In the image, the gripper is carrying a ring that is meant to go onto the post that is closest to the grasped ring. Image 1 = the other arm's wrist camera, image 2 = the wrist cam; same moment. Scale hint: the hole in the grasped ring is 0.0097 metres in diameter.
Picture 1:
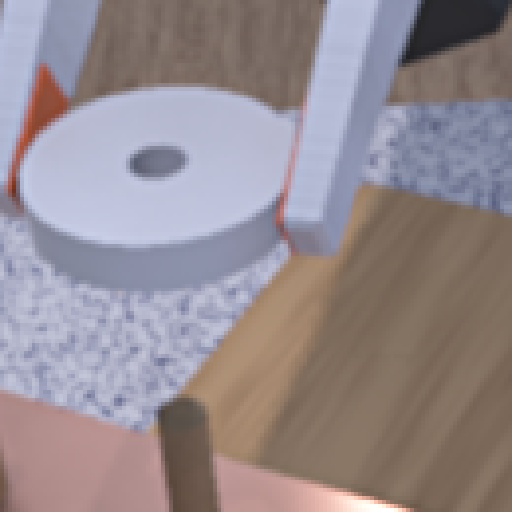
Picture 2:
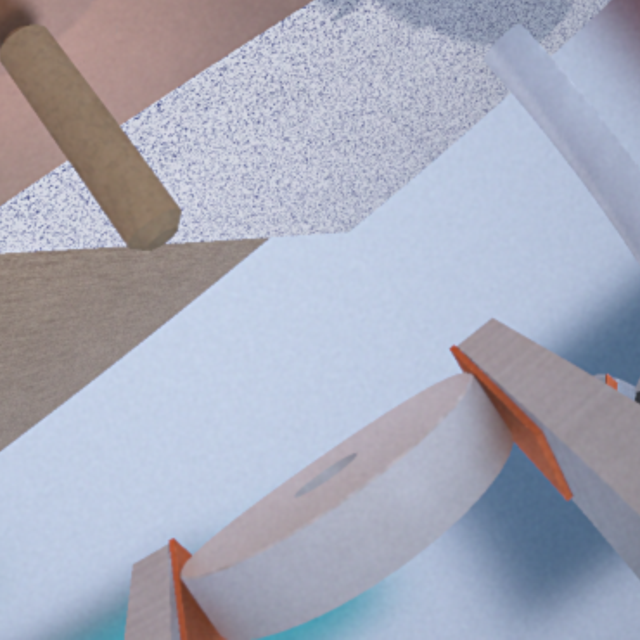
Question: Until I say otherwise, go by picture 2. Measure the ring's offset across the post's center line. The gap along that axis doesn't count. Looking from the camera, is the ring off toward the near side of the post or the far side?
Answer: Near side
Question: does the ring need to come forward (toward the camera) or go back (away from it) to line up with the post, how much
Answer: back, 3 mm
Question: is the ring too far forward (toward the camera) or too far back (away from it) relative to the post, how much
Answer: too far forward, 3 mm
